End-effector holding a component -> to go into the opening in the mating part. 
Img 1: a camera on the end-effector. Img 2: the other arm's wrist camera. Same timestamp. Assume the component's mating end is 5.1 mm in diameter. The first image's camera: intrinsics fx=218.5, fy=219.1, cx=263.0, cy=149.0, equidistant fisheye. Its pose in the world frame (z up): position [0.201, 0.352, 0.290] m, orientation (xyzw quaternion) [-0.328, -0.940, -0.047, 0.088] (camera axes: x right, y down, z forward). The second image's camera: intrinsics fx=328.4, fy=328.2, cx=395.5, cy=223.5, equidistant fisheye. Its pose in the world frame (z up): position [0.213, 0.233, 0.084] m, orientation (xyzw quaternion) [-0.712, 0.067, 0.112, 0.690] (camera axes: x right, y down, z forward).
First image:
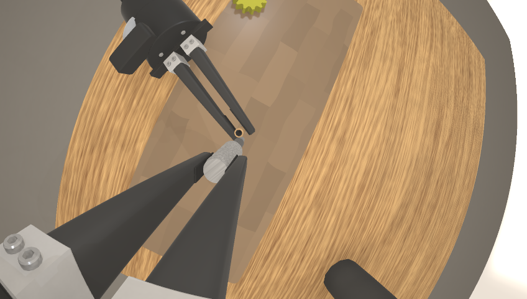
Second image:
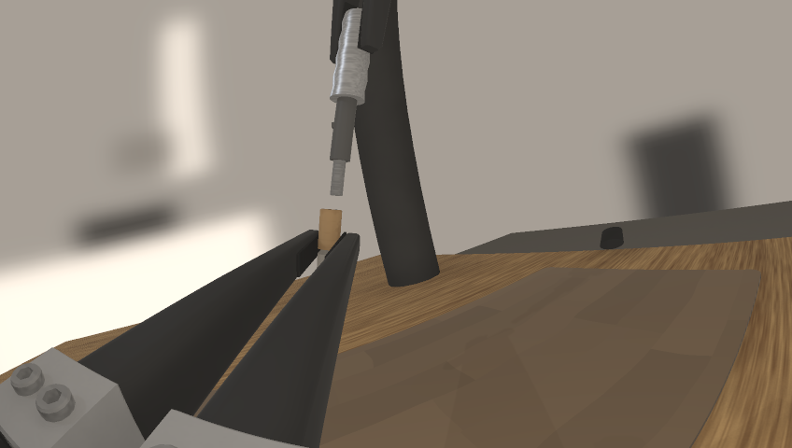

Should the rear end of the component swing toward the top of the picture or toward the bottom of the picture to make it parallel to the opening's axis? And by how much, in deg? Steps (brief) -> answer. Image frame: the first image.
Tip at (241, 139)
50 mm back along its center line: (229, 154)
If it were straight, that would be at (229, 153)
The difference has a component of 1.1 px toward the bottom of the picture
At about 1.46 px/mm, that's 1.1 / 1.46 = 0.8 mm
Its rear end leans asin(0.8 / 50) = 1° that way, so its tip points toward the top of the picture
Answer: Up, 1°
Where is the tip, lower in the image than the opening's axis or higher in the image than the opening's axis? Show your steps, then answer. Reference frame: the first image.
Tip at (241, 139), opening at (238, 133)
Gap along the axis ≈ 5.6 mm
Pushed straight in, it lands at (242, 138)
Its miss has a component of 5.3 px toward the bottom of the picture
Scale that way ≈ 1.09 px/mm
Offset = 5.3 / 1.09 = 4.9 mm
Answer: Lower
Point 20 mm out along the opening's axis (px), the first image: (234, 136)
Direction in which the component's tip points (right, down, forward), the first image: [0.08, -0.25, 0.97]
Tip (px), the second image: (336, 195)
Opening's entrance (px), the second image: (331, 209)
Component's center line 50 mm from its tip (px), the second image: (350, 78)
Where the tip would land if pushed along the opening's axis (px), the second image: (335, 209)
